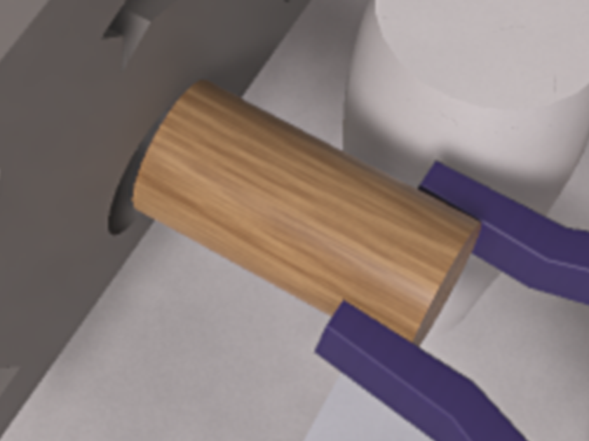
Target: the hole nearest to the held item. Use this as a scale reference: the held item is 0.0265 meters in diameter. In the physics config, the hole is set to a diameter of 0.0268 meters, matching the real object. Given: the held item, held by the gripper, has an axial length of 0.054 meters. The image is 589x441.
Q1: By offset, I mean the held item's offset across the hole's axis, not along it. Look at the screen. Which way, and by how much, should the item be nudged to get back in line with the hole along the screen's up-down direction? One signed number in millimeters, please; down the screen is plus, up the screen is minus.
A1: +5.9 mm

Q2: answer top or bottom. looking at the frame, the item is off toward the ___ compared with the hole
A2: top
